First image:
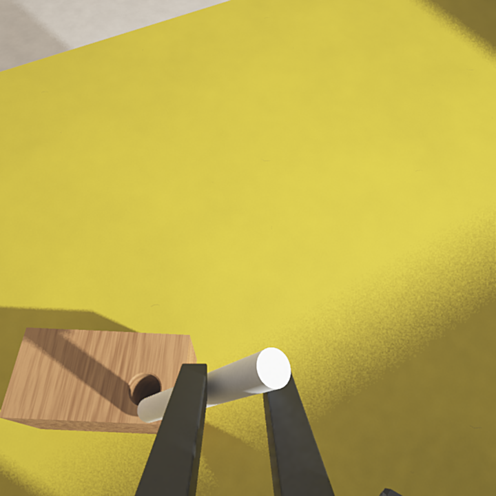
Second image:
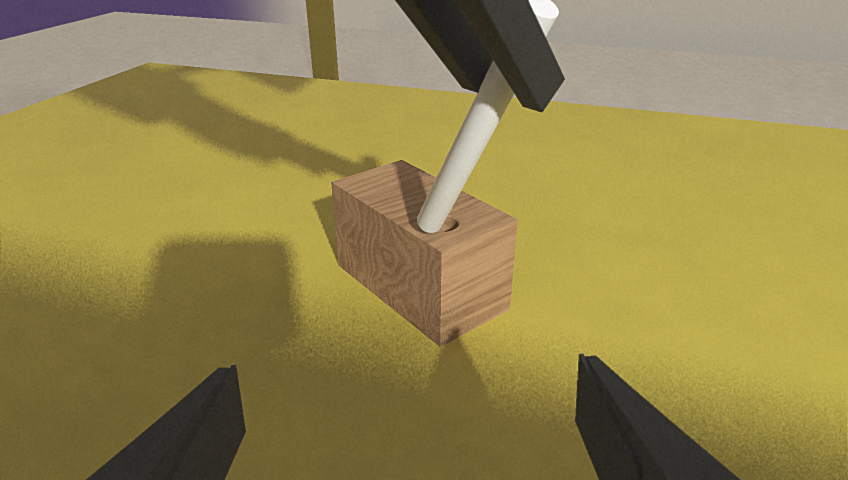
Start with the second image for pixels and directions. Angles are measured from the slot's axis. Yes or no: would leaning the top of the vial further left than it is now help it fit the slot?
yes
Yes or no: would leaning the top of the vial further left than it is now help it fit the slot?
yes
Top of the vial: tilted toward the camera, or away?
Toward
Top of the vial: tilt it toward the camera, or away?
Away
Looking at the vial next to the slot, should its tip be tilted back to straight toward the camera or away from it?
Its tip should be tilted back toward the camera.
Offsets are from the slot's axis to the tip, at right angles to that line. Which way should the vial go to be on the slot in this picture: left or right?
right
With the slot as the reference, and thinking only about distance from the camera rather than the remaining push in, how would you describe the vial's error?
Closer to the camera than the target
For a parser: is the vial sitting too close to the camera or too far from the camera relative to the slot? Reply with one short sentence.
It is too close to the camera.
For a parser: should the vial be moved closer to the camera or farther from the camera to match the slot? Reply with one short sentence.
It should be moved farther from the camera.
